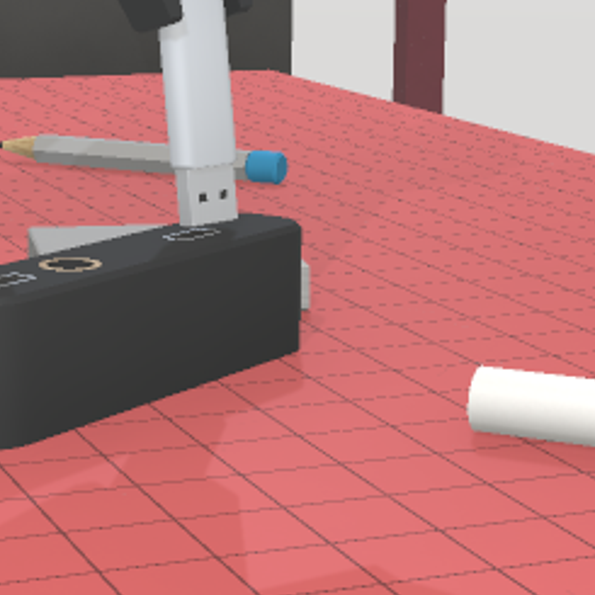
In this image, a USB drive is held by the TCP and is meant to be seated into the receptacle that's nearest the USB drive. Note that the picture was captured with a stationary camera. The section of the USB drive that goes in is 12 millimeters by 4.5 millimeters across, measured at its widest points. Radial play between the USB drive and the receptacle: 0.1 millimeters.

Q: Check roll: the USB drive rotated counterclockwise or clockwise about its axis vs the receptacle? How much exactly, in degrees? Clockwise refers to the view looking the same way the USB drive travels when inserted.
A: Clockwise, 17 degrees
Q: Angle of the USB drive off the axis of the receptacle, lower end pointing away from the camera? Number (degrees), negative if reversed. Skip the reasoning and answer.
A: -4
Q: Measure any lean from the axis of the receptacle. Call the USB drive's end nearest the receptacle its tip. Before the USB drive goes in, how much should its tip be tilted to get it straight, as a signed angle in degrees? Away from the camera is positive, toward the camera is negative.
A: +4°
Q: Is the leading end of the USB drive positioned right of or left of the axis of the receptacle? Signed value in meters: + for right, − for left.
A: 0.0035
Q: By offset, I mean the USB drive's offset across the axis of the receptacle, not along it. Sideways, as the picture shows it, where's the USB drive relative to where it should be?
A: Too far right
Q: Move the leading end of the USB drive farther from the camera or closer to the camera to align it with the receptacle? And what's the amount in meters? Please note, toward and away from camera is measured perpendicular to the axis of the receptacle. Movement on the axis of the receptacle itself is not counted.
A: Hard to tell from this view: probably between 0.0070 m closer and 0.0050 m farther. A closer look or another angle would help.
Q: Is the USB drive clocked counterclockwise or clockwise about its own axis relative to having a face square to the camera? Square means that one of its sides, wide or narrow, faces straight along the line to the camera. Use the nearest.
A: Counterclockwise
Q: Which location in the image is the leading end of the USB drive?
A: (209, 222)
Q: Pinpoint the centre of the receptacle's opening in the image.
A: (192, 234)
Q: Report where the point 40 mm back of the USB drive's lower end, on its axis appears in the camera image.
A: (192, 29)
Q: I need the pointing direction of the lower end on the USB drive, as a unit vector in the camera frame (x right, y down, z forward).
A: [0.09, 0.98, 0.16]
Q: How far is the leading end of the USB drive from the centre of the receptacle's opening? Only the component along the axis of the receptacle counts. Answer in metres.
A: 0.0016 m
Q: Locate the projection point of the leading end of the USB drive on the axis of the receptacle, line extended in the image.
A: (192, 226)
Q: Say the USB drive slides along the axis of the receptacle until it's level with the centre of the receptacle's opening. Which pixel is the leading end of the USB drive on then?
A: (209, 230)
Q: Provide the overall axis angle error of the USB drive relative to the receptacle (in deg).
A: 6 degrees
